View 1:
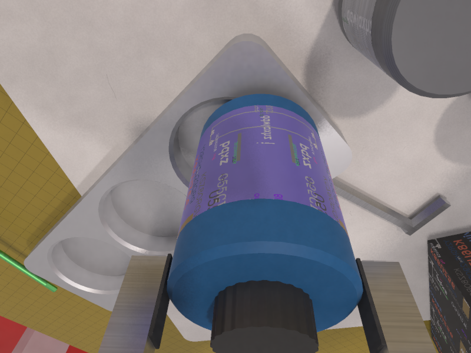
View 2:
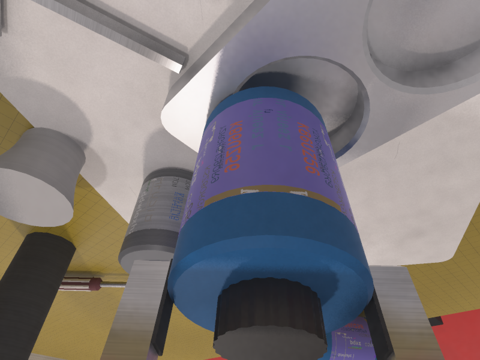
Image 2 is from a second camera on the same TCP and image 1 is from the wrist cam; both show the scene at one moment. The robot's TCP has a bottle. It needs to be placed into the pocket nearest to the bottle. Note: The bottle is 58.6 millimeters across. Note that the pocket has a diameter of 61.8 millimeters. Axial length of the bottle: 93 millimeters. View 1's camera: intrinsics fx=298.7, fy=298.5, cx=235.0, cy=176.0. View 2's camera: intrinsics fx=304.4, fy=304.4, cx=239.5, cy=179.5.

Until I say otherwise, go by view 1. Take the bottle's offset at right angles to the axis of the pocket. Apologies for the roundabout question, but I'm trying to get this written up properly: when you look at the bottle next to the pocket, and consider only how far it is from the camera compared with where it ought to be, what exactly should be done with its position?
Move it farther from the camera
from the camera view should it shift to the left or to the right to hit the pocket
to the left
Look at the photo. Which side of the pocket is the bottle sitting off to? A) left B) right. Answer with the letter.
B
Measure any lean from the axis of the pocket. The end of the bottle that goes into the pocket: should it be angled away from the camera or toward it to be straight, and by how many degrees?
Away from the camera, 6°
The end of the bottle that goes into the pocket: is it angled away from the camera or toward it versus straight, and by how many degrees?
Toward the camera, 6°
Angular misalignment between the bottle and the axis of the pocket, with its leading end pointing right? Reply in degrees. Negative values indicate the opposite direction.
0
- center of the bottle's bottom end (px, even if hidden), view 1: (258, 145)
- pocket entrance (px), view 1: (230, 156)
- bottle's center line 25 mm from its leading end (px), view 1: (259, 179)
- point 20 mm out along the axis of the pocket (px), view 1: (228, 178)
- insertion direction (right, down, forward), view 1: [0.04, -0.58, 0.81]
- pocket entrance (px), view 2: (295, 123)
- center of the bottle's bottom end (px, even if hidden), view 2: (263, 141)
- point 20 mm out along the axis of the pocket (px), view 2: (299, 153)
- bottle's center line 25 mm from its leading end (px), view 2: (264, 175)
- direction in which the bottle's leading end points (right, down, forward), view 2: [0.04, -0.67, 0.74]
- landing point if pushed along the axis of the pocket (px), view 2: (263, 137)
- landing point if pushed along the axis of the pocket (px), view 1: (258, 142)
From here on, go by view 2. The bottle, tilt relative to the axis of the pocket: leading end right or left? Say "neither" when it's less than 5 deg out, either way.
neither
